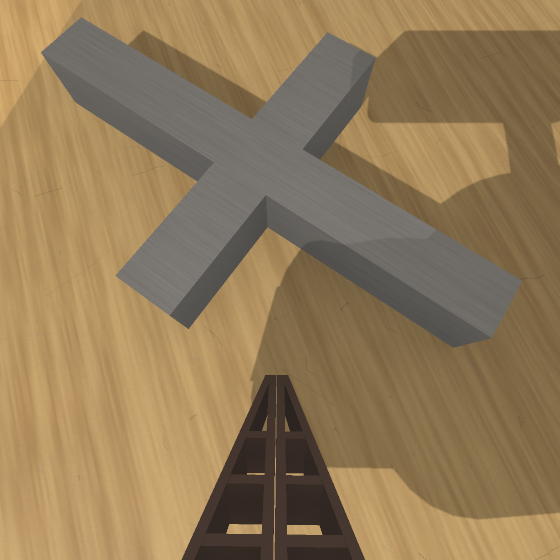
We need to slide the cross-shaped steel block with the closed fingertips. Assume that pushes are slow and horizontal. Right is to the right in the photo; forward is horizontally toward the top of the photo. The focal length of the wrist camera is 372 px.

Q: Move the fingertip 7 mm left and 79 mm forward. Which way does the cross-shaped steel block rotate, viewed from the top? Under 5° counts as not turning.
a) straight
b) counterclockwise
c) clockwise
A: a
